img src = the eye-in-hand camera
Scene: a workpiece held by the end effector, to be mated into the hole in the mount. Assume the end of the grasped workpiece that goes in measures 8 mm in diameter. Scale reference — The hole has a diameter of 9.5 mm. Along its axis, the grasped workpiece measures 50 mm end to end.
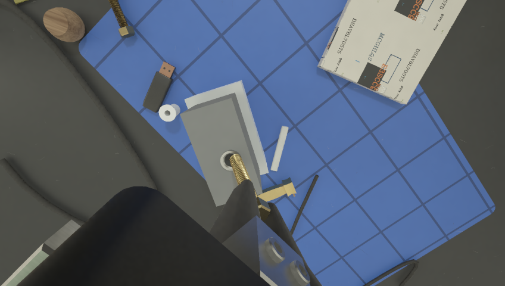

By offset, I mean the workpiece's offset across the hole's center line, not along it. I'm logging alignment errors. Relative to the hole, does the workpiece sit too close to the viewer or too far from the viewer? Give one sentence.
It sits too close to the viewer.

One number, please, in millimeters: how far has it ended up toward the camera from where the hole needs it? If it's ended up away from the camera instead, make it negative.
+3.5 mm

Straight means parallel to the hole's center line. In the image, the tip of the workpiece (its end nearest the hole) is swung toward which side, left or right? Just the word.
left

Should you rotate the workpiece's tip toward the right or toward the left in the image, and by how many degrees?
Toward the right, 17°

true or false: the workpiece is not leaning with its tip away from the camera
true

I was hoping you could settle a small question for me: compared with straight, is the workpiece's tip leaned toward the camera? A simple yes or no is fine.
Yes

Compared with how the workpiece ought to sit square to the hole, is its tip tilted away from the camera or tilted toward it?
Toward it

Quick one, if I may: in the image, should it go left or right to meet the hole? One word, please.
left

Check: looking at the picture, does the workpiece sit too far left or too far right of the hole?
Too far right
